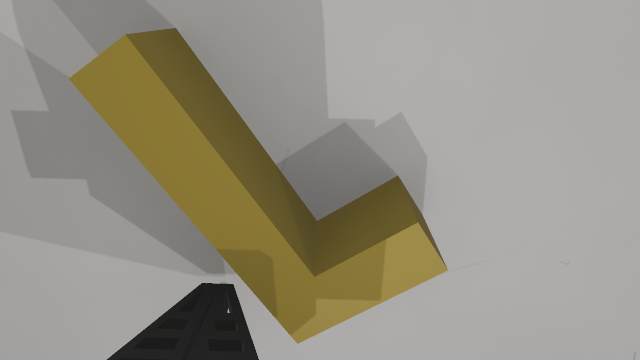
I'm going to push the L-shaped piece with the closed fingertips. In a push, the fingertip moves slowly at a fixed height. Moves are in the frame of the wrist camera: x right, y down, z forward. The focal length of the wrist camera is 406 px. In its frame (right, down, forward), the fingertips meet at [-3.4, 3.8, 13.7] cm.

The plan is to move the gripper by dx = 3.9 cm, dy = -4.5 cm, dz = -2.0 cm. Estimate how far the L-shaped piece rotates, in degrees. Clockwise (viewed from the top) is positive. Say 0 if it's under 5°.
-50
